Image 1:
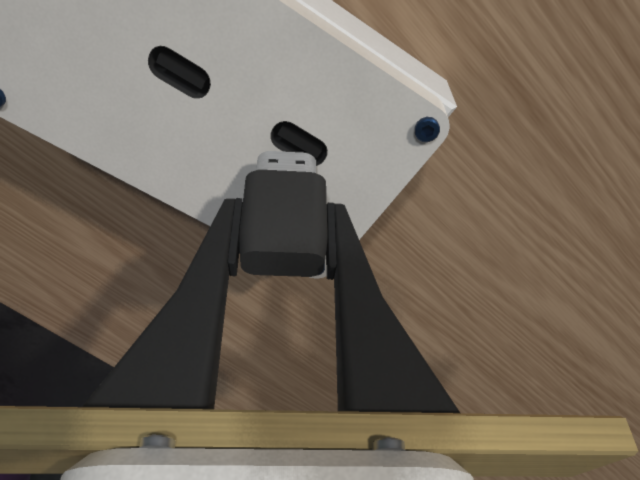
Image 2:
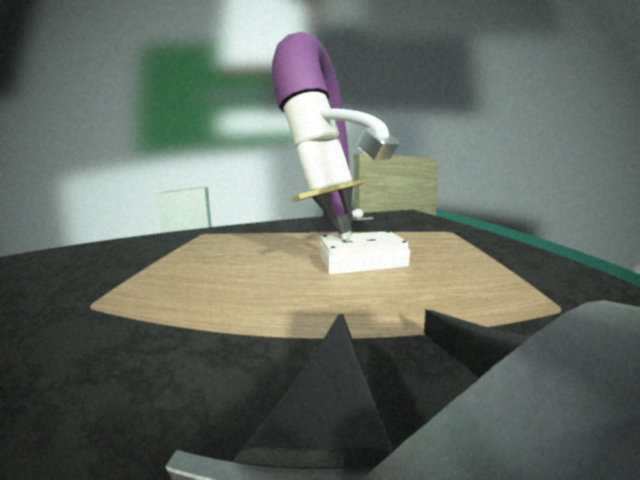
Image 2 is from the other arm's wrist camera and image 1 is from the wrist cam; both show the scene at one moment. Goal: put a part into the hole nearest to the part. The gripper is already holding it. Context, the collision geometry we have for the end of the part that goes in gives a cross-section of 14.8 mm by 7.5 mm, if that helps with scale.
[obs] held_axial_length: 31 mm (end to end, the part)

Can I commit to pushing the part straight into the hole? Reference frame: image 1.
No. Swing the part's rear end 11 degrees to the left and 15 degrees nearer to the camera, pivoting on its leading end. Twist it 26 degrees clockwise, as seen from its rear end. Shift the part 1.6 mm to the right and 3.8 mm nearer to the camera. Then push it straight in.
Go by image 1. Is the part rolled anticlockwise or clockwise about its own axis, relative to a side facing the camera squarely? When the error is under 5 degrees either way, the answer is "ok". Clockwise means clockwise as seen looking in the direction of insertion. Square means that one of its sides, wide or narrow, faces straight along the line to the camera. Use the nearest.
ok
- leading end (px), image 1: [286, 162]
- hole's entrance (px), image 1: [299, 144]
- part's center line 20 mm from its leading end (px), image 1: [284, 224]
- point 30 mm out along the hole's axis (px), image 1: [280, 207]
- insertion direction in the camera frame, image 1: [0.10, -0.59, 0.80]
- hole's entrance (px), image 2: [347, 241]
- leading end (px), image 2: [347, 237]
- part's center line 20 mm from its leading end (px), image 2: [342, 223]
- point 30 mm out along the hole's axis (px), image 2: [347, 219]
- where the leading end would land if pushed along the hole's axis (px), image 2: [347, 240]
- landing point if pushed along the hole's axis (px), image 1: [289, 155]
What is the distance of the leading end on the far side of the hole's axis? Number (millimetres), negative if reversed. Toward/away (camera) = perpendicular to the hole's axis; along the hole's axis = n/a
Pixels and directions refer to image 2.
4.1
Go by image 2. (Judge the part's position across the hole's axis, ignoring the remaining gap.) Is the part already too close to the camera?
No
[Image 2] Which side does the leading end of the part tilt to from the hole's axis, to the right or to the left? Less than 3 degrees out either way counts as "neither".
right
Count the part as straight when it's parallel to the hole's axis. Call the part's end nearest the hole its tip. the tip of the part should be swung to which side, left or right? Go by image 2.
left
